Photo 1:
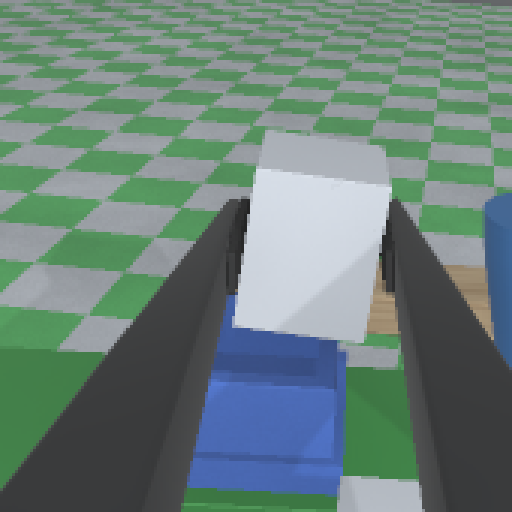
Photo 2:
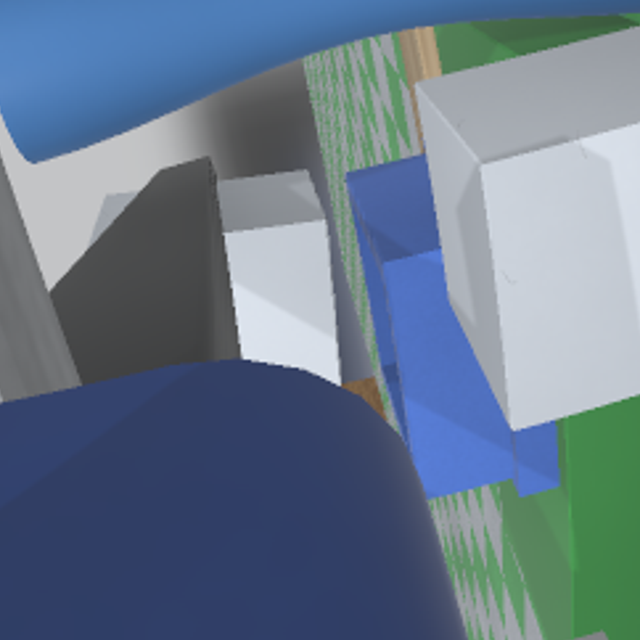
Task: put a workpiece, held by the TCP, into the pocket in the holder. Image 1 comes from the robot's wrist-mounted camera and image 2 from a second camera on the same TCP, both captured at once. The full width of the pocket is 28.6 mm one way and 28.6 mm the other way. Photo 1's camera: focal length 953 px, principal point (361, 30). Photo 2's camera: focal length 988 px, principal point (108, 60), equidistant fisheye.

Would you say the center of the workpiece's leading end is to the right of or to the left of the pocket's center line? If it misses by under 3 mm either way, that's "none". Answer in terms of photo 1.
Right
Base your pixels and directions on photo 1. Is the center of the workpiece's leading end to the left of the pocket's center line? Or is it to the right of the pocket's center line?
Right
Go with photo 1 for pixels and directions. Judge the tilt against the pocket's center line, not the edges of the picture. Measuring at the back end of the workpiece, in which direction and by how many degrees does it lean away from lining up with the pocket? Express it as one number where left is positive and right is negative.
-6°
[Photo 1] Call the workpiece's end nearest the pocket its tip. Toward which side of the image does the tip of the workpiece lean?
Left
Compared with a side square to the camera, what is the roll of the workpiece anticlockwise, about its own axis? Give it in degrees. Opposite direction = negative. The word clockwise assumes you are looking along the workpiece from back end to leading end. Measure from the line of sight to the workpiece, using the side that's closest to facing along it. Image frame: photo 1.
2
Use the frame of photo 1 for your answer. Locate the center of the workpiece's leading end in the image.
(300, 305)
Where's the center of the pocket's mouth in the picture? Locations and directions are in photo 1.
(245, 333)
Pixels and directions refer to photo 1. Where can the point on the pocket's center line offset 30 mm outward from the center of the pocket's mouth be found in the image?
(251, 183)
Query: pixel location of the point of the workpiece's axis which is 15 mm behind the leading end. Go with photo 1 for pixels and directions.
(312, 231)
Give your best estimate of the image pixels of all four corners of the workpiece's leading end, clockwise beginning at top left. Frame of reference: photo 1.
(244, 269), (360, 285), (364, 344), (232, 327)
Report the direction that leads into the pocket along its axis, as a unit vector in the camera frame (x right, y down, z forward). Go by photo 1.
[-0.06, 0.98, 0.17]
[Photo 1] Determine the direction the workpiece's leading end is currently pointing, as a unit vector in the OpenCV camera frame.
[-0.16, 0.97, 0.18]
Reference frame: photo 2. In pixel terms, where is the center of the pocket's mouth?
(381, 328)
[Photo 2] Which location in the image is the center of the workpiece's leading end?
(324, 274)
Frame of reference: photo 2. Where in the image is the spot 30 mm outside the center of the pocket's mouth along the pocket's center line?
(173, 372)
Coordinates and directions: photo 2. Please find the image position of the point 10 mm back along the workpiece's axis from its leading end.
(252, 283)
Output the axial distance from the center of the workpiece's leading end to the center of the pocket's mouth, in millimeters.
6.4 mm
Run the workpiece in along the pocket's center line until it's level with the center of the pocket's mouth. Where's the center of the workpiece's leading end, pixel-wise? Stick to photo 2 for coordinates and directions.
(370, 263)
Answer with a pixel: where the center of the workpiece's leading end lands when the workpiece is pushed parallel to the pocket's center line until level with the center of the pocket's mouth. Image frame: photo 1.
(299, 336)
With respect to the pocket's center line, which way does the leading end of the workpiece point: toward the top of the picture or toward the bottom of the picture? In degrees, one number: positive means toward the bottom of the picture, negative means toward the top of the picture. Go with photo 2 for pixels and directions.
5
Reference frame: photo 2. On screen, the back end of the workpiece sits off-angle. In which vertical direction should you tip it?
Down
